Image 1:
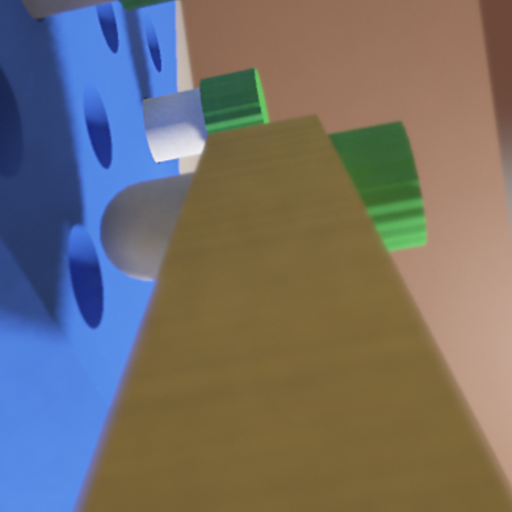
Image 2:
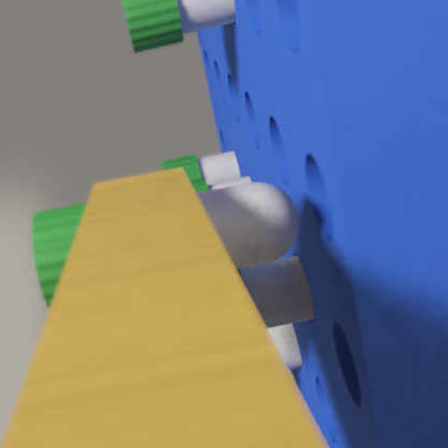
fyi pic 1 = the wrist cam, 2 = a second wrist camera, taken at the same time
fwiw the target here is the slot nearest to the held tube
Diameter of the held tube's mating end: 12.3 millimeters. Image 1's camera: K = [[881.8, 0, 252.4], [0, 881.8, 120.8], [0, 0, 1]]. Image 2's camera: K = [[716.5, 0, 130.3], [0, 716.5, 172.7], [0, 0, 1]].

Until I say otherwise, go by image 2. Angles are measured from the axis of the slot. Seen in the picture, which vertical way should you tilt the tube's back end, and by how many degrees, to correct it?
Down, 2°
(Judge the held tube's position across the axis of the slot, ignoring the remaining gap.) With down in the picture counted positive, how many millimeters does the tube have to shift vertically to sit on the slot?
-2 mm
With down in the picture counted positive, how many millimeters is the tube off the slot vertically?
2 mm
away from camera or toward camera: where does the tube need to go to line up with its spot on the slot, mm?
toward camera, 4 mm
